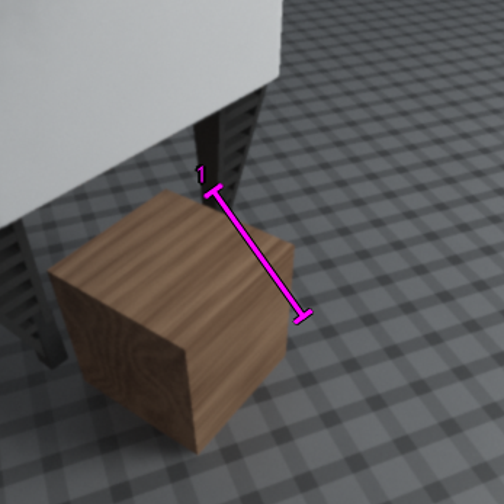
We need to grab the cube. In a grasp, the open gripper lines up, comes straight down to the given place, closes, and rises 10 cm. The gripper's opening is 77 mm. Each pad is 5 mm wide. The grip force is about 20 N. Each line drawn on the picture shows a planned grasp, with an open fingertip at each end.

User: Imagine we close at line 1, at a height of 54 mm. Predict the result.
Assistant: It slips out as the fingers close.
